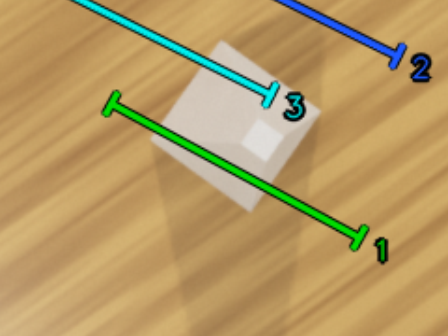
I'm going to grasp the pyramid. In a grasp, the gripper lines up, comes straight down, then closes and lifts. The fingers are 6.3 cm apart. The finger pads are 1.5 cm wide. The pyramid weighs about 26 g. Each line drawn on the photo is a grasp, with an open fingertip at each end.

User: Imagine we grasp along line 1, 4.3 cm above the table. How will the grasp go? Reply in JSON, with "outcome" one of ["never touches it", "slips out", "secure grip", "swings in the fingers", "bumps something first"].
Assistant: {"outcome": "secure grip"}
